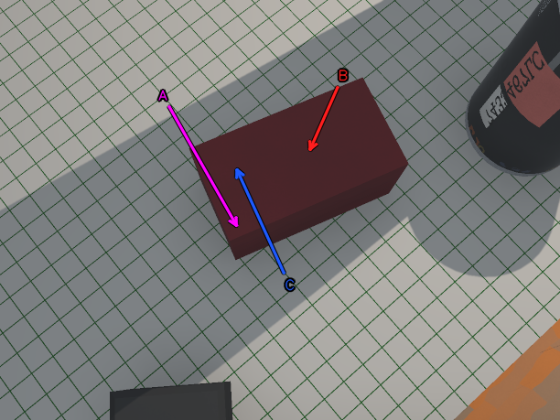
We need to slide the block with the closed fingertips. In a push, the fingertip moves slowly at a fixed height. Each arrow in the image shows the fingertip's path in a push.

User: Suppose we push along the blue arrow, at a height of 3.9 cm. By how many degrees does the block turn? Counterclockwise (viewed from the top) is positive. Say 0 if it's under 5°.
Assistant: -40
